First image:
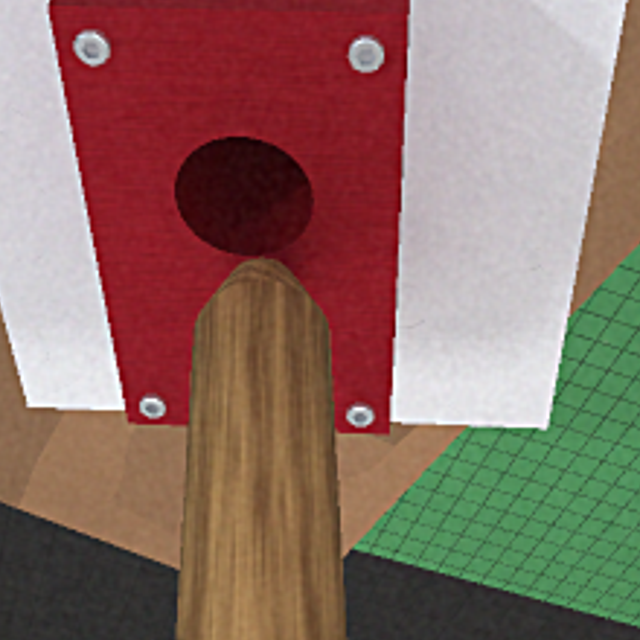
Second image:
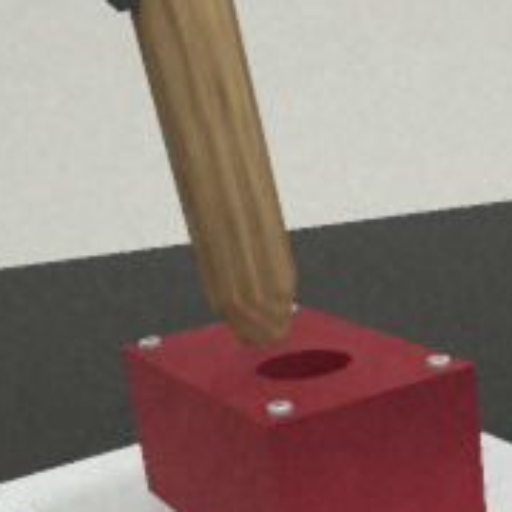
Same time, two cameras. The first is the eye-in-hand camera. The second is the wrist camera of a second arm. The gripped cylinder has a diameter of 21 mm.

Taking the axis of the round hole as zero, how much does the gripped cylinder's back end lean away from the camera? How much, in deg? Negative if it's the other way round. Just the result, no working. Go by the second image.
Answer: -3
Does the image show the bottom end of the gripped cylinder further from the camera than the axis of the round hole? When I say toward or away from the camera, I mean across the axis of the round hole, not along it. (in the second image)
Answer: Yes
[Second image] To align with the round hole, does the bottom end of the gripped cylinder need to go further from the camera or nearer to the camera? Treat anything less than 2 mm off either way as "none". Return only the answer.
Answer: Nearer
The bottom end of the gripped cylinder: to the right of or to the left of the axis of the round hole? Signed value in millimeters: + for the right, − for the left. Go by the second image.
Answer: -8.0
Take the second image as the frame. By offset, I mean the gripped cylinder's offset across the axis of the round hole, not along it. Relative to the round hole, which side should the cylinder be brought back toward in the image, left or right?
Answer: Right
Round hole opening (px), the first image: (244, 198)
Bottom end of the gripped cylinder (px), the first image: (262, 285)
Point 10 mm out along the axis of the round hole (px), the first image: (236, 238)
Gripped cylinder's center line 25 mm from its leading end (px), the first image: (261, 392)
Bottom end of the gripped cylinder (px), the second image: (264, 338)
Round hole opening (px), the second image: (304, 364)
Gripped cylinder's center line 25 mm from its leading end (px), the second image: (238, 233)
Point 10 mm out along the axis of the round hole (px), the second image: (298, 320)
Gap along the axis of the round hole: 4.0 mm
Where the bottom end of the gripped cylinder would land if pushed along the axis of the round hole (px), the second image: (266, 355)
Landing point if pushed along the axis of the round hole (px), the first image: (264, 270)
